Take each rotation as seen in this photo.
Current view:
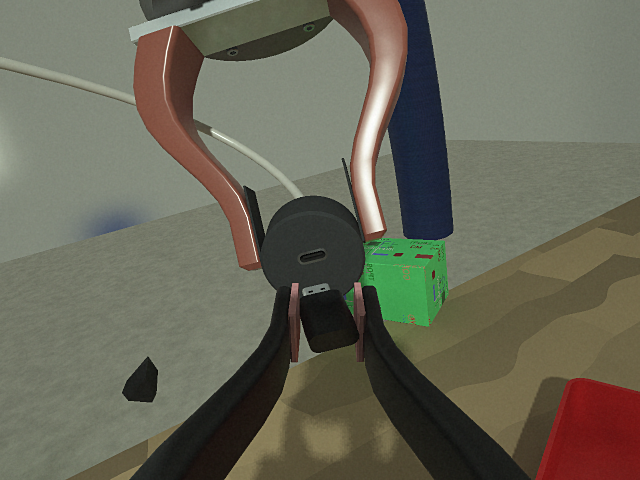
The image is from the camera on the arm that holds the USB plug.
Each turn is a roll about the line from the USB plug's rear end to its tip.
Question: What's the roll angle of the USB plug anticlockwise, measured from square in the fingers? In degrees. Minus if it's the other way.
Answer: +8
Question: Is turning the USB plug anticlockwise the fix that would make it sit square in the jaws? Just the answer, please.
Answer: No
